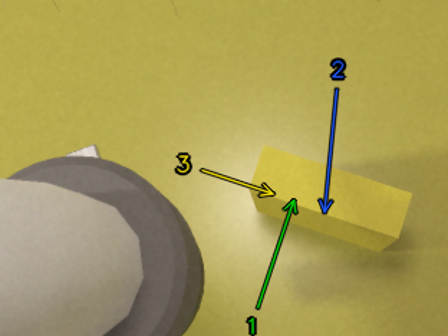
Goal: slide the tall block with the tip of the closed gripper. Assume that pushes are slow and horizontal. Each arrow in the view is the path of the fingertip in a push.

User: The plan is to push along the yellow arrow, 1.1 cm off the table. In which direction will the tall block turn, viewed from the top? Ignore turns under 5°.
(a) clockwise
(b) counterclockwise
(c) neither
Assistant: c

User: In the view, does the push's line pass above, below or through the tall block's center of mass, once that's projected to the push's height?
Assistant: Through it

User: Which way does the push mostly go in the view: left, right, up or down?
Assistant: right
